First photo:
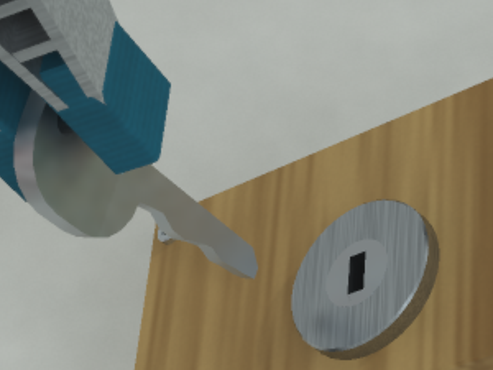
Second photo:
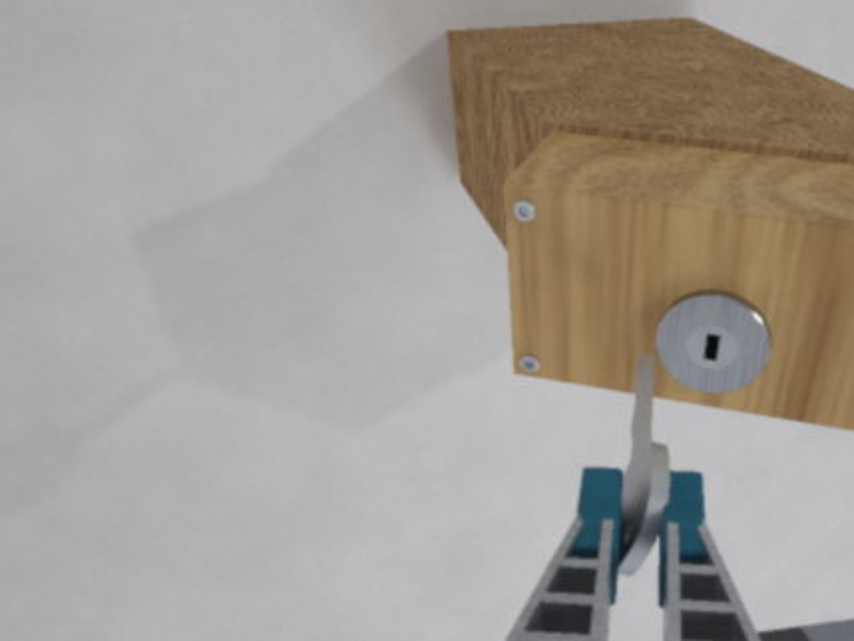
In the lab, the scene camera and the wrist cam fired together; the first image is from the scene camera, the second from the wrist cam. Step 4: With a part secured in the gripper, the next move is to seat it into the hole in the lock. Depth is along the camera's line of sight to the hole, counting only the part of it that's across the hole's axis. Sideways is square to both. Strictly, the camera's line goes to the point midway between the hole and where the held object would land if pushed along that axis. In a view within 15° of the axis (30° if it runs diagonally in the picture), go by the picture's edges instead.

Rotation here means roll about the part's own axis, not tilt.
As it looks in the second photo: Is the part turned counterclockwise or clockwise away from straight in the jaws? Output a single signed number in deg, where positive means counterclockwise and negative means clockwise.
-19.4

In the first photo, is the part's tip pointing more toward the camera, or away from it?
Away

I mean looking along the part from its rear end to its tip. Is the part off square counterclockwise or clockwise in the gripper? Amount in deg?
Clockwise, 19.4°
